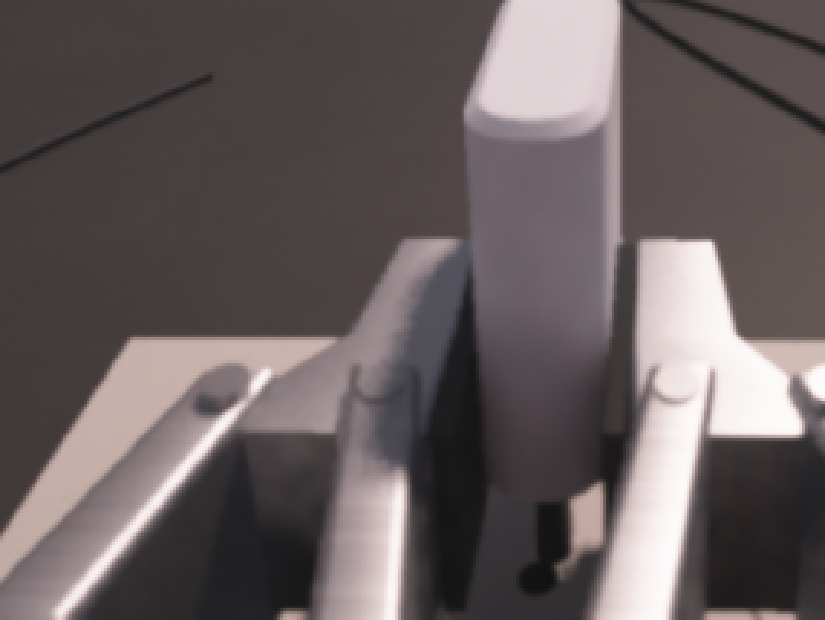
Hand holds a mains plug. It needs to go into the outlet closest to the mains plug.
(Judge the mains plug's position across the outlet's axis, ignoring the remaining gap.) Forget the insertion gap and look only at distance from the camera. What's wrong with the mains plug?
Too far from the camera.
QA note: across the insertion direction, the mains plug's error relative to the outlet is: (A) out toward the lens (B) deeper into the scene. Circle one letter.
B
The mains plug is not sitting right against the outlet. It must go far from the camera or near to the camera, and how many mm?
Near to the camera, by 1.1 mm.
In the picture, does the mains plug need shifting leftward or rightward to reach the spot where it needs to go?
It needs shifting leftward.
